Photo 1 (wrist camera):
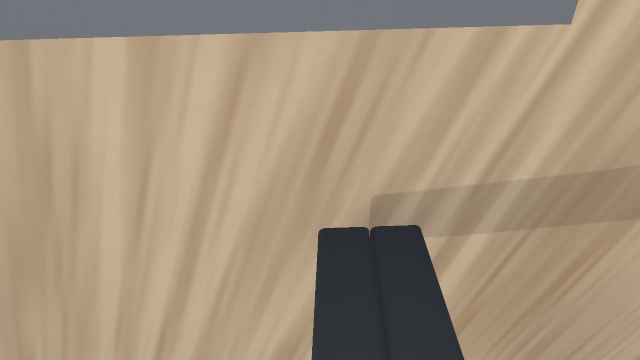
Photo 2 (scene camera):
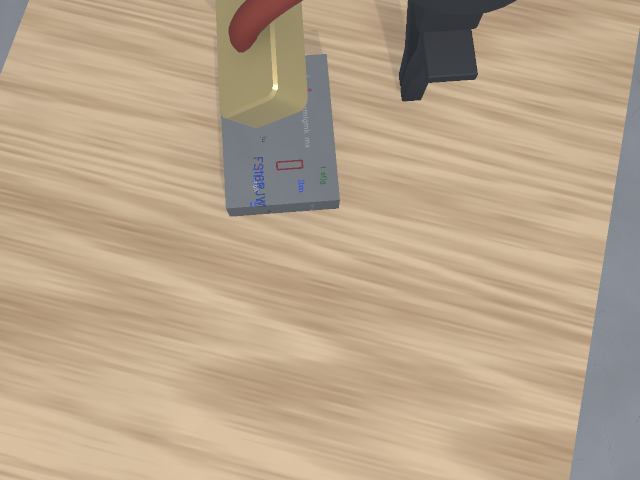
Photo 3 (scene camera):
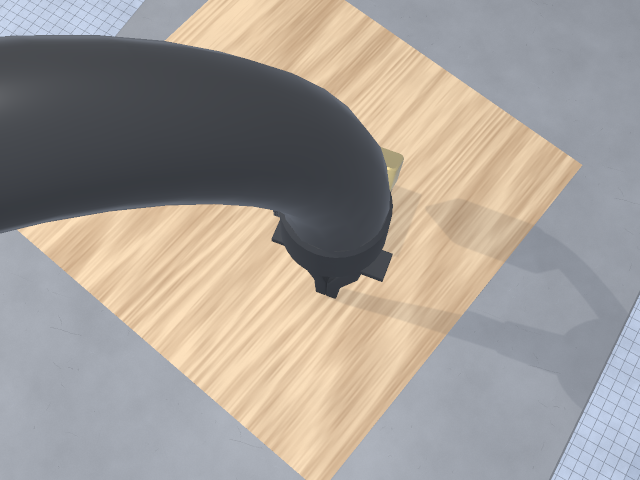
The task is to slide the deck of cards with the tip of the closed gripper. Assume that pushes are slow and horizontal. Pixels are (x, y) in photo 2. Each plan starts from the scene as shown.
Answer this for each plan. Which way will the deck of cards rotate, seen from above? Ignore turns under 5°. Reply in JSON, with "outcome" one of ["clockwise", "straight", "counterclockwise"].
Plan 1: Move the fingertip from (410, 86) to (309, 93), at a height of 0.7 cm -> {"outcome": "counterclockwise"}
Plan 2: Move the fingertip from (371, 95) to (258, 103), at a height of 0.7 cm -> {"outcome": "counterclockwise"}
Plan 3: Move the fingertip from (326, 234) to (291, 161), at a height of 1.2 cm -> {"outcome": "straight"}
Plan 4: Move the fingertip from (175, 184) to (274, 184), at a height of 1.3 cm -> {"outcome": "counterclockwise"}
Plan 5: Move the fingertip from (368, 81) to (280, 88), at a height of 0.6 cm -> {"outcome": "counterclockwise"}
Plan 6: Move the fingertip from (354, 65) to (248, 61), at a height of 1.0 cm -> {"outcome": "counterclockwise"}
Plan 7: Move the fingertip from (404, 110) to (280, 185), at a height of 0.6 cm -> {"outcome": "clockwise"}
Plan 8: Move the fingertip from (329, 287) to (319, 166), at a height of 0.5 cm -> {"outcome": "counterclockwise"}
